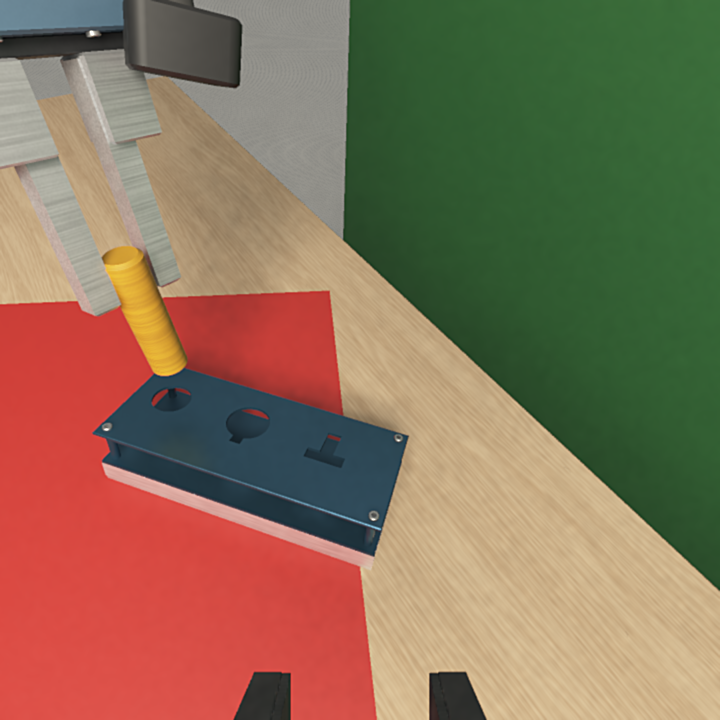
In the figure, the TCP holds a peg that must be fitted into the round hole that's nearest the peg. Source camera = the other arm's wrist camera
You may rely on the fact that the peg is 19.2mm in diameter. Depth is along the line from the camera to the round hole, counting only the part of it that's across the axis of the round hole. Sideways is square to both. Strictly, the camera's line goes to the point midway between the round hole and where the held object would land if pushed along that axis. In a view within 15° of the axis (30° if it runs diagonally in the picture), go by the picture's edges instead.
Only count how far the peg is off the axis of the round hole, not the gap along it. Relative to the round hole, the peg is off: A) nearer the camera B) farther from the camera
A

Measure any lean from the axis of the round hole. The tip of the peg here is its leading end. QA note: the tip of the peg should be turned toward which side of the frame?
Left

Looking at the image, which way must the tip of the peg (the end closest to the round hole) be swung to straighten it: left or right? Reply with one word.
left

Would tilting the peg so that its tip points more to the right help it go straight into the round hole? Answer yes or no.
no

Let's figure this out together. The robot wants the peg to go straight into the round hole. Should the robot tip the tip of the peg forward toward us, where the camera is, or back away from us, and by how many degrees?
Forward toward us, 3 degrees.

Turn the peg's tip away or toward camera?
toward

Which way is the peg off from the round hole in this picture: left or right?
right

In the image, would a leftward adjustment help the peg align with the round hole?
Yes

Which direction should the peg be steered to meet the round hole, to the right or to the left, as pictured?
It should be steered to the left.
